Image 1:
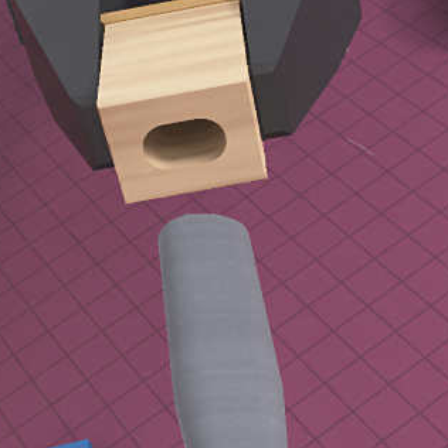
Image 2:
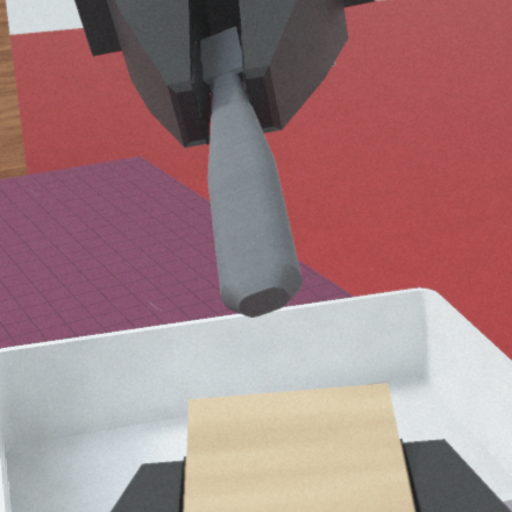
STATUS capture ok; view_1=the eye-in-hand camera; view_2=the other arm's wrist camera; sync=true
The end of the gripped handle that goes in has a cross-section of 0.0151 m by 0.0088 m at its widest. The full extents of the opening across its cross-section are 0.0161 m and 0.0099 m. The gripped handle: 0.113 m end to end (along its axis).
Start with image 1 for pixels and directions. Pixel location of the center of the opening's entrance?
(184, 144)

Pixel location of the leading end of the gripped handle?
(201, 227)

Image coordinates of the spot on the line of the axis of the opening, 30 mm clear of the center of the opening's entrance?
(186, 233)

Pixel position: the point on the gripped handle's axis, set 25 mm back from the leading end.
(216, 316)

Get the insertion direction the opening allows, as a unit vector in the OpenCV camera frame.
[-0.06, -0.63, 0.78]

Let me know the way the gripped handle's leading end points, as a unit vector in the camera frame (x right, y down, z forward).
[-0.13, -0.60, 0.79]

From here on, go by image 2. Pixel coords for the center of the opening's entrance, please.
(292, 442)

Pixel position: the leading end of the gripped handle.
(264, 302)

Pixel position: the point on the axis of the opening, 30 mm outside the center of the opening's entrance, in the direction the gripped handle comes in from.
(282, 315)

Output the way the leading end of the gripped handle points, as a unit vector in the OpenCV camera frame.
[0.12, 0.62, -0.77]

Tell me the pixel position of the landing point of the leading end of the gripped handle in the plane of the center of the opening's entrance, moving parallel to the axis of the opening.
(271, 435)

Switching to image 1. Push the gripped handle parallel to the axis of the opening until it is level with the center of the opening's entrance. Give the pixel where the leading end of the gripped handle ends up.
(198, 133)

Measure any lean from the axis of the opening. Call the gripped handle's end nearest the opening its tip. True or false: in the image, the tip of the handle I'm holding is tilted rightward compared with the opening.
False

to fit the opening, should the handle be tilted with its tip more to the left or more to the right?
right

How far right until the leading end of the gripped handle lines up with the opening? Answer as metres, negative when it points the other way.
-0.003

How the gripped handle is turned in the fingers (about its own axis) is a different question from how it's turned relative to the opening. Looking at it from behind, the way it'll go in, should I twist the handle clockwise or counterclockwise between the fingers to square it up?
counterclockwise

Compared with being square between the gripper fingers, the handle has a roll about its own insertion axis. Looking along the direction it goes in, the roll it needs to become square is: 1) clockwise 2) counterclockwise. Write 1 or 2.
2

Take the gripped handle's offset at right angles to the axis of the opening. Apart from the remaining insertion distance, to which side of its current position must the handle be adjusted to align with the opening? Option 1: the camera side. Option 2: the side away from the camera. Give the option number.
2

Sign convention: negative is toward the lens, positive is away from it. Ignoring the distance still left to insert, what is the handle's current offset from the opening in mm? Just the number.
-2

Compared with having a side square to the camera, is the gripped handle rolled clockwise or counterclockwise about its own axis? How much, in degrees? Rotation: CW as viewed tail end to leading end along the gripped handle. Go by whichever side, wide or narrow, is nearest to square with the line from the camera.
11.8 degrees clockwise

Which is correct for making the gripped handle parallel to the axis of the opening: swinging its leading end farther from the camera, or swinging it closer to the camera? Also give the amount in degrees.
1.9 degrees closer

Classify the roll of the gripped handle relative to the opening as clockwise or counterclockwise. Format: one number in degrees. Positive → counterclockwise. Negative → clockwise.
-15.8

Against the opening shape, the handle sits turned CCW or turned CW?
CW

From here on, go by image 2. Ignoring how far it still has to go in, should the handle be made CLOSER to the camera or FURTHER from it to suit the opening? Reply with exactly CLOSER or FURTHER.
FURTHER

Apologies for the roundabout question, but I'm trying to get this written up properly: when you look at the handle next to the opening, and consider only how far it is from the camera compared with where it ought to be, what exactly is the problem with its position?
It's too close to the camera
